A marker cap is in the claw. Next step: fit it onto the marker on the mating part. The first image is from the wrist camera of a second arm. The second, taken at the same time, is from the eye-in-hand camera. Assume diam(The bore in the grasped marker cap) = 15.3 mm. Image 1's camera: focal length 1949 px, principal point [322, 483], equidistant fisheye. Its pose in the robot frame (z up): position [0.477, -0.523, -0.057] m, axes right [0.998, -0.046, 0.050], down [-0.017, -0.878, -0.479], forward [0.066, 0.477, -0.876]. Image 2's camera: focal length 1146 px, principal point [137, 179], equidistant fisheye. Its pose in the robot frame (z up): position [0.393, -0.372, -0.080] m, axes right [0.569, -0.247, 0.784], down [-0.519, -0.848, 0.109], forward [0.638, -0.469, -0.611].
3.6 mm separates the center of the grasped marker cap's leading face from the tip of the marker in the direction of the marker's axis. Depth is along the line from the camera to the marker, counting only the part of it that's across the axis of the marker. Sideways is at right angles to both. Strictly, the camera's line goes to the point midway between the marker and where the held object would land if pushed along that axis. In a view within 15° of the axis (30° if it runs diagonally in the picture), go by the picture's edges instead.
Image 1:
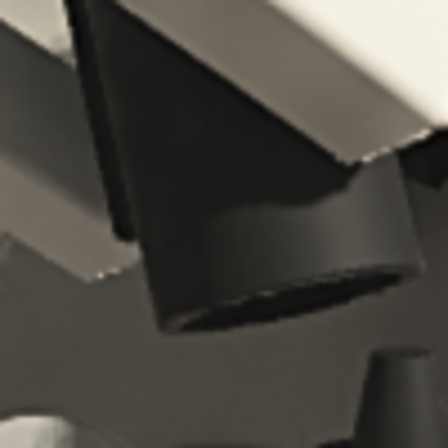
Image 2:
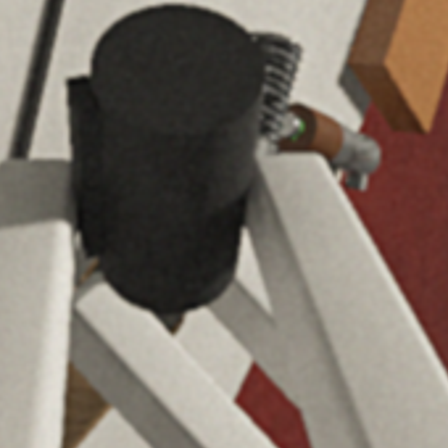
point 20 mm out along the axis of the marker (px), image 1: [403, 57]
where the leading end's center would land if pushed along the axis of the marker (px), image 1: [291, 356]
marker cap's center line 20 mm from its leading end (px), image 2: [173, 160]

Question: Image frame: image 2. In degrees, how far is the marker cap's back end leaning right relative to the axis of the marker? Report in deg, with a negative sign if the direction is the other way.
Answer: -17.3
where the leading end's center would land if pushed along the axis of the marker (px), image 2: [158, 268]

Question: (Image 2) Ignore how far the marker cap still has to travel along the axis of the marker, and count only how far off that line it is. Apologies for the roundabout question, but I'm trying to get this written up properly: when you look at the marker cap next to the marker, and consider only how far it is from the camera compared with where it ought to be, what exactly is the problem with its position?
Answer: It's too close to the camera
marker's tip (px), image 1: [401, 352]
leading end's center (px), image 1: [291, 303]
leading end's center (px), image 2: [168, 254]
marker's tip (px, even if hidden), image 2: [184, 231]
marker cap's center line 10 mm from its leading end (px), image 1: [258, 160]

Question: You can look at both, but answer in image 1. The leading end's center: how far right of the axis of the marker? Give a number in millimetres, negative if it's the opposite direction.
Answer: -7

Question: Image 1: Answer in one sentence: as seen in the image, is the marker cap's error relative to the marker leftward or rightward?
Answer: Its error is leftward.
